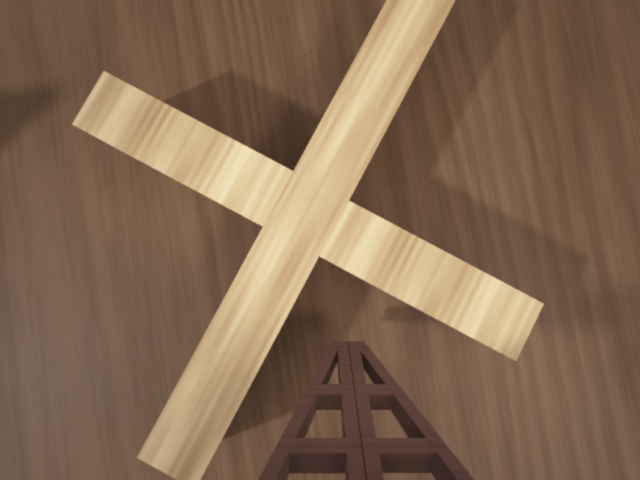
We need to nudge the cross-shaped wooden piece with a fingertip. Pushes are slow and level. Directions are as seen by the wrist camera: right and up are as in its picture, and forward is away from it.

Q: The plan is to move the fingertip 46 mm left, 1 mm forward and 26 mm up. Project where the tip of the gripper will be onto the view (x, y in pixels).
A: (202, 262)

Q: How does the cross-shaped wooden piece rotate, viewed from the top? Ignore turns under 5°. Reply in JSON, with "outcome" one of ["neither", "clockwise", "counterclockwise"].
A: {"outcome": "clockwise"}
